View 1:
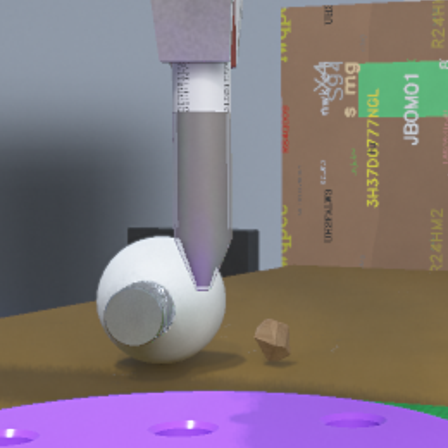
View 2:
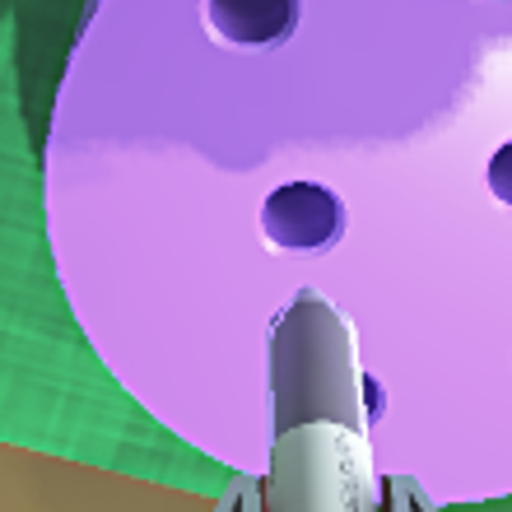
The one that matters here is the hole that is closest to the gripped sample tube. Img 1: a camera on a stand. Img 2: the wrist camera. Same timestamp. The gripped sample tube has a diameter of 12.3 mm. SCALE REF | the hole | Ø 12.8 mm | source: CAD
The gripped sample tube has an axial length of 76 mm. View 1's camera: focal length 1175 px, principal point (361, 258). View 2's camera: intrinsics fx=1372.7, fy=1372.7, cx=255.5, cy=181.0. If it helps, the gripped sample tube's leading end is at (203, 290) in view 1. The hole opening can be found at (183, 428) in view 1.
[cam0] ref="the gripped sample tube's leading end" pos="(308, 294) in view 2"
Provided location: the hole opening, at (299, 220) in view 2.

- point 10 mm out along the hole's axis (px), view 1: (183, 382)
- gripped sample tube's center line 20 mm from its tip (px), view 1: (202, 196)
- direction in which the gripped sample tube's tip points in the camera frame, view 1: [0.00, 1.00, 0.08]
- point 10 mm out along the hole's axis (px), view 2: (301, 250)
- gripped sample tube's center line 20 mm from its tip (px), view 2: (313, 376)
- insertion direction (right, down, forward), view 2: [0.00, -0.46, 0.89]
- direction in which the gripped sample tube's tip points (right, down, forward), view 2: [0.00, -0.46, 0.89]
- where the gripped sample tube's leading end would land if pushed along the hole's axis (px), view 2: (301, 195)
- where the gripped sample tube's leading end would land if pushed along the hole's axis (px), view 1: (204, 428)

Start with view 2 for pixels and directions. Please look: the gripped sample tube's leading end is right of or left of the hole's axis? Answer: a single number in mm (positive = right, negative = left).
0.6

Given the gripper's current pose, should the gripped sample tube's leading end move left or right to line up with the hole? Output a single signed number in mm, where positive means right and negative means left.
-0.6

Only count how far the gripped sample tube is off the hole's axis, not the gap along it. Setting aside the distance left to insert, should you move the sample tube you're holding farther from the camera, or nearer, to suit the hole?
Farther

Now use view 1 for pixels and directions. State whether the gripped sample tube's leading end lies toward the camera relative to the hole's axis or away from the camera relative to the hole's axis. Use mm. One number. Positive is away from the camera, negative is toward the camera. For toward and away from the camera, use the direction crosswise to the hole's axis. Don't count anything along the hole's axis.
-0.8

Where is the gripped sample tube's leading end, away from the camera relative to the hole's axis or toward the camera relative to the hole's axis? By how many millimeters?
0.8 mm toward
